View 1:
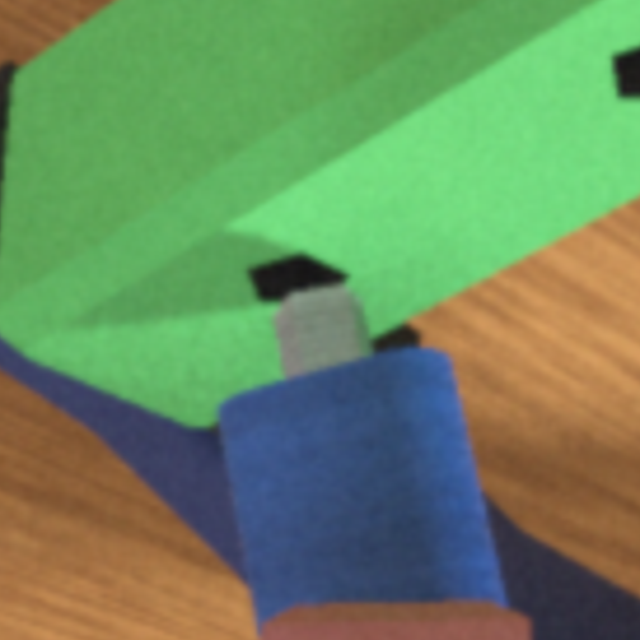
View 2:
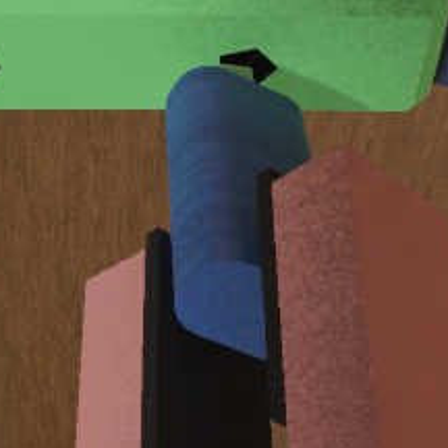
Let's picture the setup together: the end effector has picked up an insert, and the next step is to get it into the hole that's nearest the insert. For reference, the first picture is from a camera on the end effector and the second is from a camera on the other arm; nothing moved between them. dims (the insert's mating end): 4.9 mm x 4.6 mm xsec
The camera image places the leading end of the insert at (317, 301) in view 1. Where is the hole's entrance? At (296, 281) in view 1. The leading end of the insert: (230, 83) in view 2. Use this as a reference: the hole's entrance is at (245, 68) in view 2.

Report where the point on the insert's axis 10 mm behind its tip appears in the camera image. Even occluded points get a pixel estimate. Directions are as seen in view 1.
(354, 482)
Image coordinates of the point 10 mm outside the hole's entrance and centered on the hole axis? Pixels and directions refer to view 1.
(296, 446)
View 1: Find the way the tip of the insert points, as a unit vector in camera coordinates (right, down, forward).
[-0.20, -0.90, 0.38]
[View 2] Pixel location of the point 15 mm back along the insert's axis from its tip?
(244, 187)
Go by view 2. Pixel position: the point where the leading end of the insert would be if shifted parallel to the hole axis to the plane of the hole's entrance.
(229, 67)
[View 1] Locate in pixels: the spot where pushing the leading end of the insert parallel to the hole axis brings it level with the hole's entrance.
(317, 270)
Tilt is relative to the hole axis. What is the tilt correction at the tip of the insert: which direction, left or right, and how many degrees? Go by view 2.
Right, 3.2°
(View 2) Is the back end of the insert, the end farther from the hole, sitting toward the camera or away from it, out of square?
Toward the camera
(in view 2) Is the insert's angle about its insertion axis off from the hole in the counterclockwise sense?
No.
